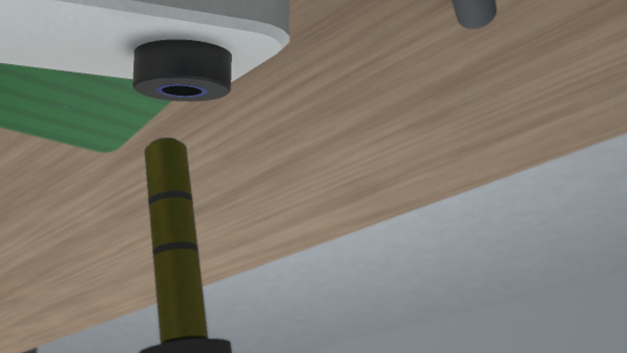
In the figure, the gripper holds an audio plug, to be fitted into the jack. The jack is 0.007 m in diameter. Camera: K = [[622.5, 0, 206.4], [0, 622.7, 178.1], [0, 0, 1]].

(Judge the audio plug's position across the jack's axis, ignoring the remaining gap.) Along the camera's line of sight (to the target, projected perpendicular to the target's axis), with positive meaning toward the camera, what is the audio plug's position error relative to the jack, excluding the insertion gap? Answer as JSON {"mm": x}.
{"mm": 12.6}
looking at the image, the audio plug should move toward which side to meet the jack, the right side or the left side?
the right side
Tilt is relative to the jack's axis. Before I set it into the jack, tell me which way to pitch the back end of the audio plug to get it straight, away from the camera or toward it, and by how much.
Away from the camera by 19°
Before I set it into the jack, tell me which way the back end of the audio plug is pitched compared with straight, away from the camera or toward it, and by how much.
Toward the camera by 19°
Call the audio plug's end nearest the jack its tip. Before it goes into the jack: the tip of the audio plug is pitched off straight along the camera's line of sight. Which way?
Away from the lens
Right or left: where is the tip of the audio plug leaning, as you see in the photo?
left
